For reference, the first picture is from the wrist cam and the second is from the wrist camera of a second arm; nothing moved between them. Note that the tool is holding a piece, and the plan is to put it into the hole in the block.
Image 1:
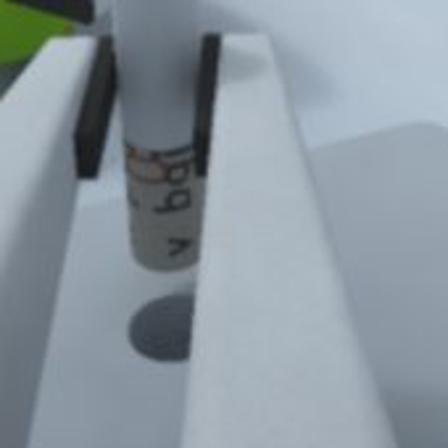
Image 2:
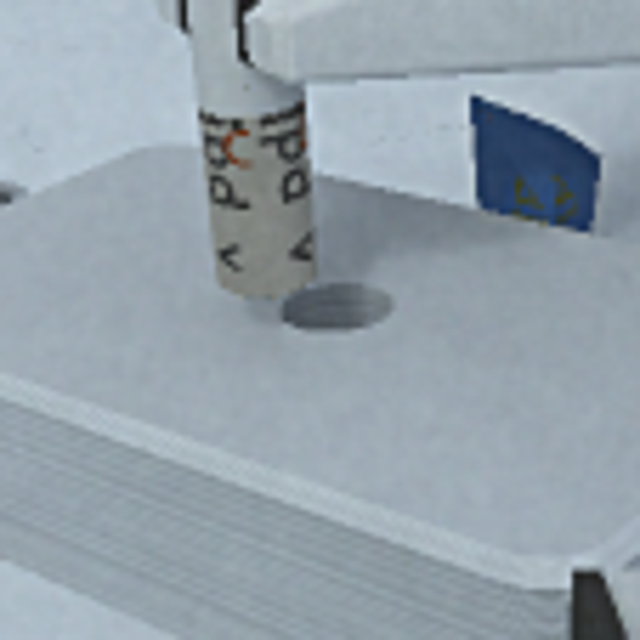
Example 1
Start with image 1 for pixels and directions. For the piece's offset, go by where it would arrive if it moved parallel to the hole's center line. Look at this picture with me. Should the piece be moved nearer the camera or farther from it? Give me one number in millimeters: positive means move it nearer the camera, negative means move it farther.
+8.1 mm
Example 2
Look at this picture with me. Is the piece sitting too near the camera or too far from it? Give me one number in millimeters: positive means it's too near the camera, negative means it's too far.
-8.1 mm
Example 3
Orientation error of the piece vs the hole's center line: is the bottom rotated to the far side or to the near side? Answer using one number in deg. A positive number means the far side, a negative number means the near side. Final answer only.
0
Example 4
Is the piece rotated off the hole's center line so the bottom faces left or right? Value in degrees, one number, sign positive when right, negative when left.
0
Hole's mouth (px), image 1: (175, 326)
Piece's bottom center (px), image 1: (170, 248)
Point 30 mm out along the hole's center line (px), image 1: (163, 127)
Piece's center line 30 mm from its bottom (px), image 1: (158, 49)
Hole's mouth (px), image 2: (337, 307)
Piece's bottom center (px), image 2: (268, 278)
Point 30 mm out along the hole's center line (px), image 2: (315, 29)
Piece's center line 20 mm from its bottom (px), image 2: (249, 88)
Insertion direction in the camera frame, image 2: [0.07, 0.90, 0.44]
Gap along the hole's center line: 5.9 mm
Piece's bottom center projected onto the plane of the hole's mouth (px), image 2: (273, 330)
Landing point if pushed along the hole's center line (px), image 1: (172, 283)
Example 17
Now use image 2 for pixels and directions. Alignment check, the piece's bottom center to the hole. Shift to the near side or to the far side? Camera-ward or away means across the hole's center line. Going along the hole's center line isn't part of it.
Far side
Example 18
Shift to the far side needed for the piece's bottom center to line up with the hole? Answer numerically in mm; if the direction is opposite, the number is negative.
4.5
